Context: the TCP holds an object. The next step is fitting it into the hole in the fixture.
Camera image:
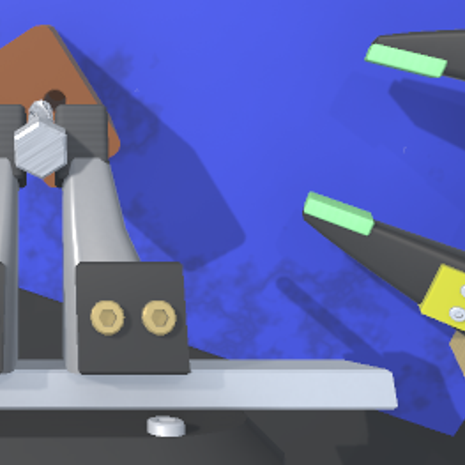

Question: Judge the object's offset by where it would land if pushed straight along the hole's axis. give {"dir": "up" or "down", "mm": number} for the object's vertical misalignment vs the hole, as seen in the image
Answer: {"dir": "up", "mm": 1.7}
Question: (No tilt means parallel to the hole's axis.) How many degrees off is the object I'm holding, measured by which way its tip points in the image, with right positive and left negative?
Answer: -3.5°
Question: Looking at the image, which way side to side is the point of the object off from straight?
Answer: Left
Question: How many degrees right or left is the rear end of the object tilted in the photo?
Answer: 3.5° right.
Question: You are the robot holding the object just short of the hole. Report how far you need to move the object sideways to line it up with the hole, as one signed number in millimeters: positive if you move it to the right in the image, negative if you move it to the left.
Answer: +2.8 mm
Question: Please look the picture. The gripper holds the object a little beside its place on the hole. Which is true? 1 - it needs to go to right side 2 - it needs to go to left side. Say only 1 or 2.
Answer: 1
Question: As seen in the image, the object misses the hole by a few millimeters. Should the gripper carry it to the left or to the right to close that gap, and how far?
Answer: To the right, 2.8 mm
